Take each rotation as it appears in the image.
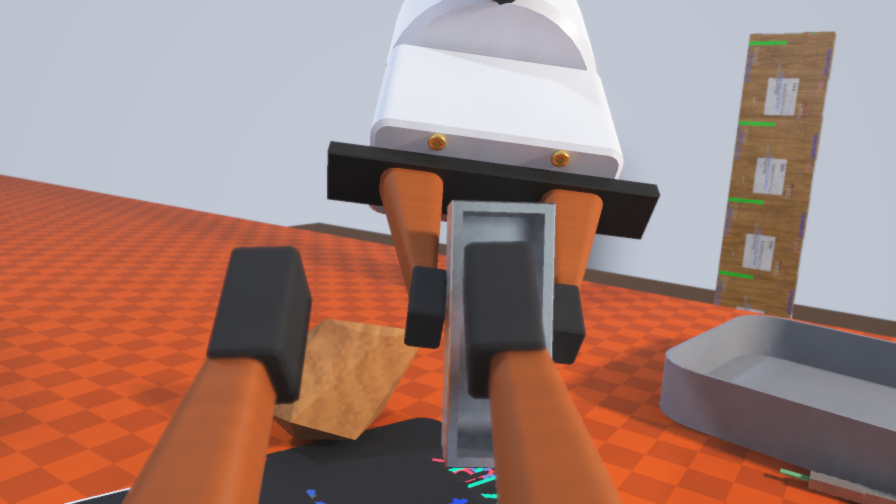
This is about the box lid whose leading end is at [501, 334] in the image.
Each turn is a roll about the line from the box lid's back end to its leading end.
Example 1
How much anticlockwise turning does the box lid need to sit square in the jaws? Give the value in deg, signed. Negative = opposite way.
-6
